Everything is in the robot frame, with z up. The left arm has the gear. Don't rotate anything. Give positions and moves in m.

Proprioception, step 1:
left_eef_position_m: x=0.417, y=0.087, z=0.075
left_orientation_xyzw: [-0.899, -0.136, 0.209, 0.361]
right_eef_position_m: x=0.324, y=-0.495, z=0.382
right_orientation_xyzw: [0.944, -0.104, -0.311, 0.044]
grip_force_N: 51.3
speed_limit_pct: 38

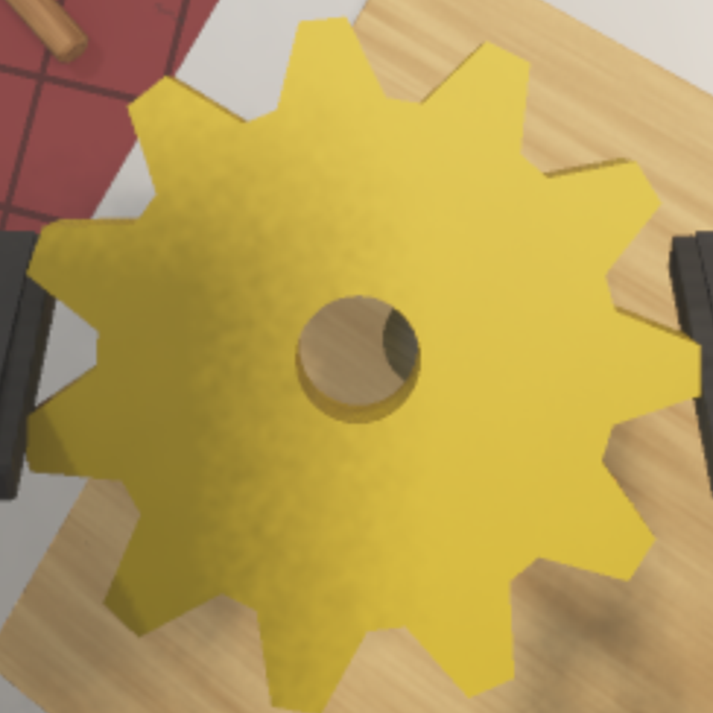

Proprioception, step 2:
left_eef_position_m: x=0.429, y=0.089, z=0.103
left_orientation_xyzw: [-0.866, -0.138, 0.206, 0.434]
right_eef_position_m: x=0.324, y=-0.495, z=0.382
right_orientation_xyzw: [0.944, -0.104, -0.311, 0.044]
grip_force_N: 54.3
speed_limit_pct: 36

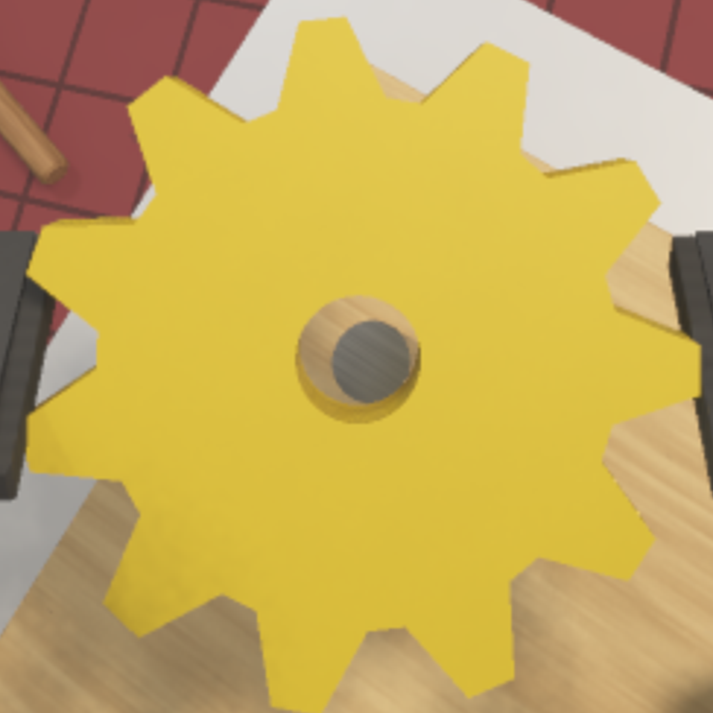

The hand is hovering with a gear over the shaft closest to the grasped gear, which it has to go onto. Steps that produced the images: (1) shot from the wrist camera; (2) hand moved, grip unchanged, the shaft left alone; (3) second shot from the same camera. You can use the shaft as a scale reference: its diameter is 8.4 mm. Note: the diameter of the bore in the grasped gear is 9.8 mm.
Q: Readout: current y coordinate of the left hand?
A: 0.089

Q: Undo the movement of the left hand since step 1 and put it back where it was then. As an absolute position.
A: x=0.417, y=0.087, z=0.075

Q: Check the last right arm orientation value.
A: [0.944, -0.104, -0.311, 0.044]

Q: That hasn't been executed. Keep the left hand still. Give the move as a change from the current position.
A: x=0.000, y=0.000, z=0.000
